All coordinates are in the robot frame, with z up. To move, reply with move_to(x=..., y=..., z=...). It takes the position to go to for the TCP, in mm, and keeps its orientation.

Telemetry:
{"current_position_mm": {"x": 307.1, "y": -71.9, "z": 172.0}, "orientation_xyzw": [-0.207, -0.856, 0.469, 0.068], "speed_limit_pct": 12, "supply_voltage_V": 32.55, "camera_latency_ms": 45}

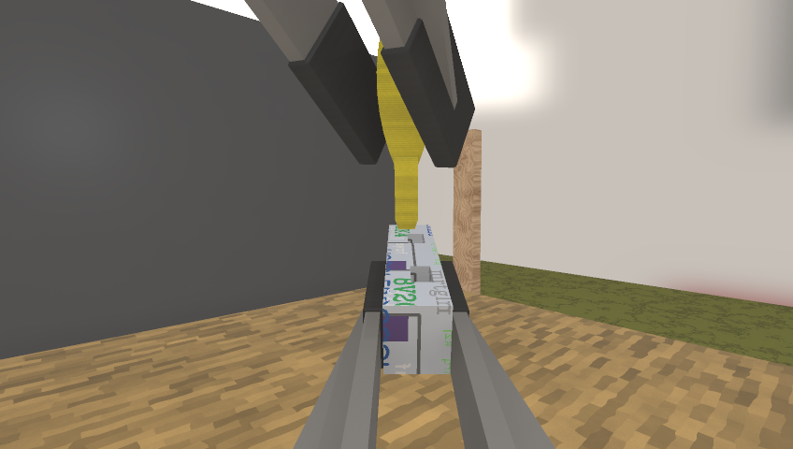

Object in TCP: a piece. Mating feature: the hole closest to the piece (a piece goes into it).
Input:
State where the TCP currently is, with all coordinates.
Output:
{"x": 307.1, "y": -71.9, "z": 172.0}
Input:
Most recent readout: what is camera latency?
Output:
45 ms
